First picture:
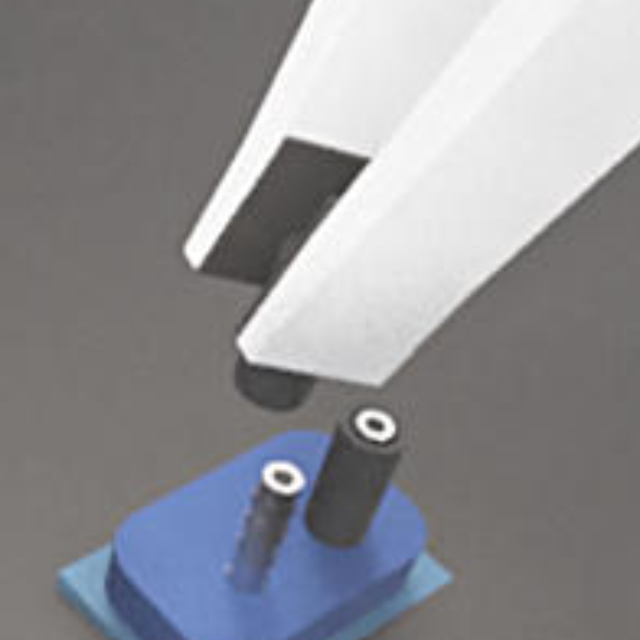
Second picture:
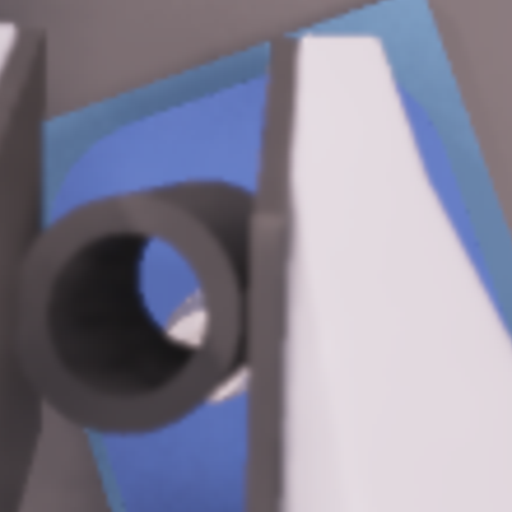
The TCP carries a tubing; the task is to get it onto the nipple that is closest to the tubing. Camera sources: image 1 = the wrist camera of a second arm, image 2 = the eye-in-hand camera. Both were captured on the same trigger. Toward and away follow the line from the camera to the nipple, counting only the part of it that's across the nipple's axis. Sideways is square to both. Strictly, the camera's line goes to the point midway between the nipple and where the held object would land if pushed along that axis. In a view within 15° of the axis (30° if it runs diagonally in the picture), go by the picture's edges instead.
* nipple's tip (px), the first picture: [283, 477]
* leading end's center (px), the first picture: [271, 383]
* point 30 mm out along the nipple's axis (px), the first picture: [332, 342]
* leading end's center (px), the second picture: [205, 276]
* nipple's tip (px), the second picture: [205, 356]
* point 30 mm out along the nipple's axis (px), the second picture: [161, 412]
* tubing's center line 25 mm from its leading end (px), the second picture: [127, 312]
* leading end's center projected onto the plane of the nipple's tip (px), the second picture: [230, 254]
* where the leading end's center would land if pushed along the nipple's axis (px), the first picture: [240, 476]
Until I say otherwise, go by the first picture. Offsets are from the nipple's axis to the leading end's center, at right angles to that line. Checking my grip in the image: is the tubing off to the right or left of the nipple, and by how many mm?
Left, 6.3 mm
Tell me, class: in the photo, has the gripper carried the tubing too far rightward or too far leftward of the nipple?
It has carried it too far leftward.
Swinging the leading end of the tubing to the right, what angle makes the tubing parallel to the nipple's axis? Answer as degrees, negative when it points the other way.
3
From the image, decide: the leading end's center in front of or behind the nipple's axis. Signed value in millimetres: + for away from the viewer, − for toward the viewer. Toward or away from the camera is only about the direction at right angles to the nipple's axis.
-2.9
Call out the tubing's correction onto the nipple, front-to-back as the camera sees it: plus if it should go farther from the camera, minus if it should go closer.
+2.9 mm
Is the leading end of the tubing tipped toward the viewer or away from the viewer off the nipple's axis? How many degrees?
away, 3°
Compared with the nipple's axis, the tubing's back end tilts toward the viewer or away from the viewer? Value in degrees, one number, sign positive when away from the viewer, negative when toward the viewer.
-3
